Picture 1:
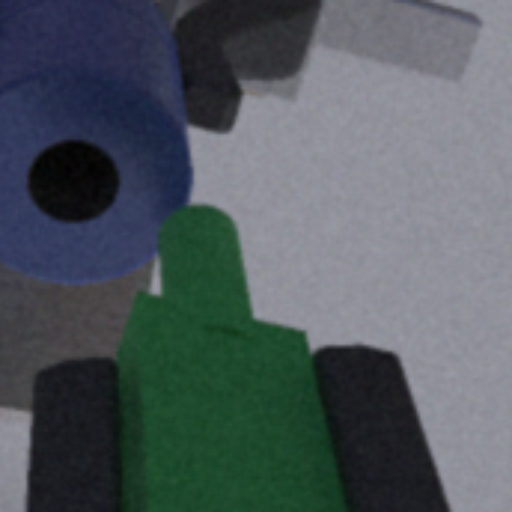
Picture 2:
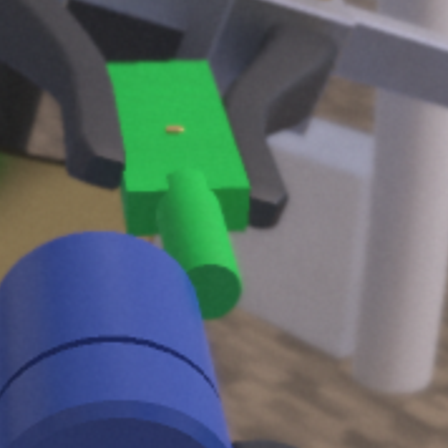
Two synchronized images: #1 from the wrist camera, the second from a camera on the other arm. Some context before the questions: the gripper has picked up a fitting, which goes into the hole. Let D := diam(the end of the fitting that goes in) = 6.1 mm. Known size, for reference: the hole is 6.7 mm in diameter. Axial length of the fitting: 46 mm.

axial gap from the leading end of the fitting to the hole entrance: 2 mm
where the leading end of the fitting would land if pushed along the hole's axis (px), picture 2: (210, 305)

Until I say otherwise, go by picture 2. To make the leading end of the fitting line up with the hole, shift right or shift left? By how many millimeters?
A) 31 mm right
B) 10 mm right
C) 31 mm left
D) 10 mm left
D

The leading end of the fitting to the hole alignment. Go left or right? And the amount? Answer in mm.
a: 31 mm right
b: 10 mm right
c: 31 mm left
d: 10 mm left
d
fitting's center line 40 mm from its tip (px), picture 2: (160, 103)
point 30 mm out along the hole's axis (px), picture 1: (66, 412)
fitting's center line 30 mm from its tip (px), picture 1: (229, 484)
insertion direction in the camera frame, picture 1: [-0.04, -0.48, 0.88]
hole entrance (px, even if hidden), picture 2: (94, 321)
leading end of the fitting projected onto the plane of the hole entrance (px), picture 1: (196, 226)
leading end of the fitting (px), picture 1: (198, 238)
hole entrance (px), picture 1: (73, 181)
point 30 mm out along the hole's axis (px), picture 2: (77, 163)
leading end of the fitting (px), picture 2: (208, 293)

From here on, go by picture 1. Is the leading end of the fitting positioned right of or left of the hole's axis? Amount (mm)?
right, 9 mm

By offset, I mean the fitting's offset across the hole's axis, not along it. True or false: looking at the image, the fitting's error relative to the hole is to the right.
True
